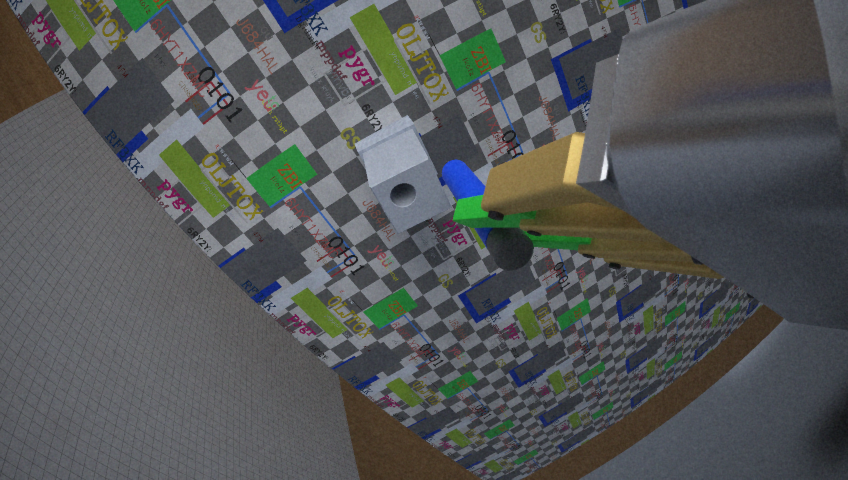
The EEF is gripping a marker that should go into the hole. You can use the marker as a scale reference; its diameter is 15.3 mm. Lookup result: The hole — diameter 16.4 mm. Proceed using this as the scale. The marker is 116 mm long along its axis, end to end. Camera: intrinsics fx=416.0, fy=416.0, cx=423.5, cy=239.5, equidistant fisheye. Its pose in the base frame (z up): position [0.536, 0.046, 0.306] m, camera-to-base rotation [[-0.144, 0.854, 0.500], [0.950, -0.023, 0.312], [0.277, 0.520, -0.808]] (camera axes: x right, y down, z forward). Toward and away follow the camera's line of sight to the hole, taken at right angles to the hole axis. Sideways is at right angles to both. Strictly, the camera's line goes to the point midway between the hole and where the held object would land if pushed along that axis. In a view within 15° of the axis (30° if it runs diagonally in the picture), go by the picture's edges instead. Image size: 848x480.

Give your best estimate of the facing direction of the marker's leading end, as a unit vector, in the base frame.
[0.08, 0.13, -0.99]
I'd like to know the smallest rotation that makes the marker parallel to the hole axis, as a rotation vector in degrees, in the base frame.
[-4, 7, 1]
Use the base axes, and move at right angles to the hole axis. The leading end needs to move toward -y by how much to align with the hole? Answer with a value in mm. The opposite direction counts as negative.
23
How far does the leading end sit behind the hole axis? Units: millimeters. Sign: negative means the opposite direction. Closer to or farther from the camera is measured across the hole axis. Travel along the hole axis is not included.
-11
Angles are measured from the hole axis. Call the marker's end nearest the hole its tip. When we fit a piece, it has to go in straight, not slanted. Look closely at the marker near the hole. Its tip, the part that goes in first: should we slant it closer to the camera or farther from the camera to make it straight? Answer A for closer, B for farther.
A
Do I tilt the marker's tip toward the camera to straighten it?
Yes.
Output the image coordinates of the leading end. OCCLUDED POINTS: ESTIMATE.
(447, 162)
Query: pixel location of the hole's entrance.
(403, 195)
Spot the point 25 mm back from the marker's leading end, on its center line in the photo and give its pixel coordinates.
(456, 174)
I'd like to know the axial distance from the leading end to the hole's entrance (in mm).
6
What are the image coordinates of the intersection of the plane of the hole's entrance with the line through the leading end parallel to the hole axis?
(445, 158)
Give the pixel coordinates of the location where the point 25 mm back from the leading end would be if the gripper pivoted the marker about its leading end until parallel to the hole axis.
(458, 180)
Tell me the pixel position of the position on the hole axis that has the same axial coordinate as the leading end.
(404, 199)
